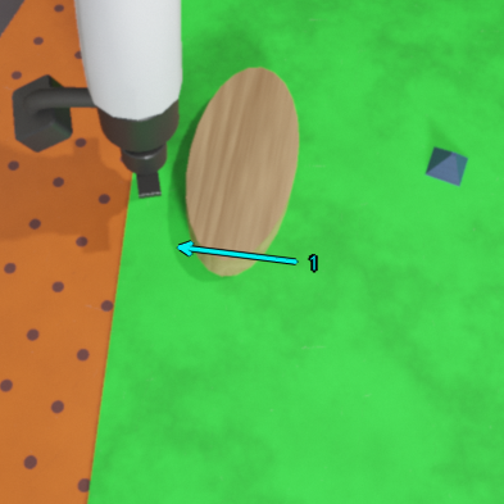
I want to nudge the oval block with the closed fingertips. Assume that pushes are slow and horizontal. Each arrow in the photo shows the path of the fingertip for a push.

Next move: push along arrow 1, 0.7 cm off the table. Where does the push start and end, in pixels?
From (295, 261) to (180, 247)

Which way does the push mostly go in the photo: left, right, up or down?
left

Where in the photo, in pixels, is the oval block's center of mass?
(242, 167)

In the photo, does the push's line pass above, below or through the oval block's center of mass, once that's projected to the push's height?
Below it

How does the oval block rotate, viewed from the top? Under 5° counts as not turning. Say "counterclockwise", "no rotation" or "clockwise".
clockwise
